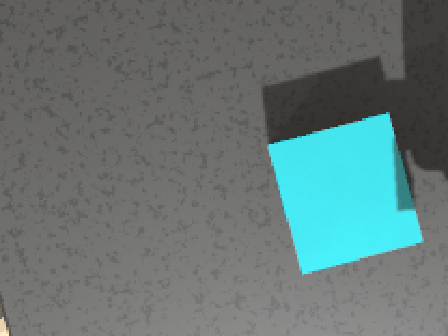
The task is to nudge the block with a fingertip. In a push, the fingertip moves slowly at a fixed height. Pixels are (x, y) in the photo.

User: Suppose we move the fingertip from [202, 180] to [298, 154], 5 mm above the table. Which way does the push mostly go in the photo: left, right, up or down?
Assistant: right

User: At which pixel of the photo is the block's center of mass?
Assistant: [343, 192]

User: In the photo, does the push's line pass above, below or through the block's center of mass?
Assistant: Above it

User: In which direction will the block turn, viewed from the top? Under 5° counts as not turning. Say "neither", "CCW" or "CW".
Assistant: CW
